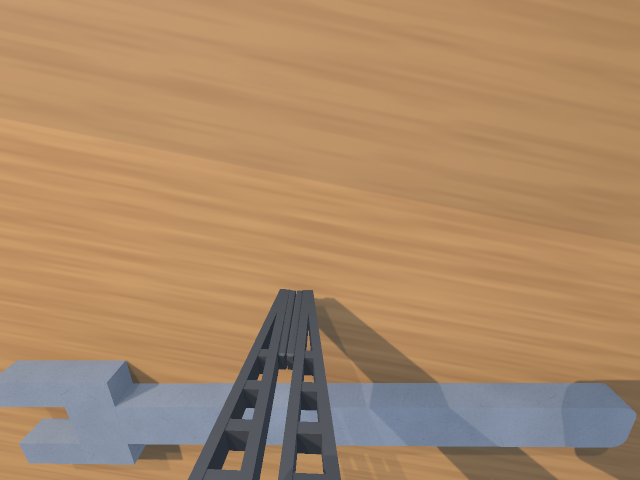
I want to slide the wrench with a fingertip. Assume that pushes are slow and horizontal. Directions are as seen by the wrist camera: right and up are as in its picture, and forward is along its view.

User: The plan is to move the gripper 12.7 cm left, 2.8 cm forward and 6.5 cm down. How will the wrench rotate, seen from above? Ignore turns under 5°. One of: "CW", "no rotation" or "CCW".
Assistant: CCW
